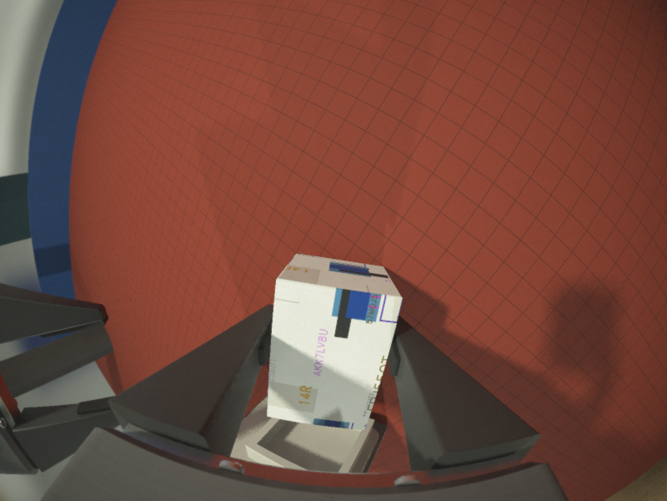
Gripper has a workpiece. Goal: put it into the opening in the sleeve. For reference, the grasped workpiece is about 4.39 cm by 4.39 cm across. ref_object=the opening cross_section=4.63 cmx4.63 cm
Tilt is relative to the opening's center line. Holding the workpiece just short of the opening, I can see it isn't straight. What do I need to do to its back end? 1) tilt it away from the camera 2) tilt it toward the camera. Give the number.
2

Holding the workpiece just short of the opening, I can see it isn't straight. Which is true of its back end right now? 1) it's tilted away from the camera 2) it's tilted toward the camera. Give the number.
1

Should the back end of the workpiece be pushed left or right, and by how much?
Left, 5°

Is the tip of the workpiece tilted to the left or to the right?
The tip is tilted to the left.

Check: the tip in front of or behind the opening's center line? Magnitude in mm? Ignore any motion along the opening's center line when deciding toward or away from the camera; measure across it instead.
2.4 mm behind

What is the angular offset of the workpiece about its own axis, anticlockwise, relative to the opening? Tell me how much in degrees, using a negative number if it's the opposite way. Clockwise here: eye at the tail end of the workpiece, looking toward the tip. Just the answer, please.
23

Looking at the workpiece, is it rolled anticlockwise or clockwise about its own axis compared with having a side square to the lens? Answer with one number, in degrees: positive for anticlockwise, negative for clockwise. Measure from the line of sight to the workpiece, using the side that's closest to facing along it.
2

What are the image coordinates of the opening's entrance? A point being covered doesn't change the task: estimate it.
(313, 434)

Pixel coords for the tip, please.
(319, 395)

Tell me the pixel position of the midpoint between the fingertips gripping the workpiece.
(332, 317)

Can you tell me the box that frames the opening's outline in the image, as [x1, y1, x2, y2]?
[256, 397, 365, 480]

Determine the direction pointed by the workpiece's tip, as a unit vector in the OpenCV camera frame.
[-0.15, 0.97, 0.19]

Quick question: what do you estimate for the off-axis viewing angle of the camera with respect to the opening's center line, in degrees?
36

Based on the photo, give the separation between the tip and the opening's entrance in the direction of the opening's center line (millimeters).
32.5

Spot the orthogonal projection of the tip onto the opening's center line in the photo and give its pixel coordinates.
(315, 398)

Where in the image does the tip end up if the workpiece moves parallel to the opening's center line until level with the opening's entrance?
(316, 432)

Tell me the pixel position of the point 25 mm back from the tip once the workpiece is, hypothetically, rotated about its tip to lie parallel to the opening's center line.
(321, 357)

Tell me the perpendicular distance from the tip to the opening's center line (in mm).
3.0
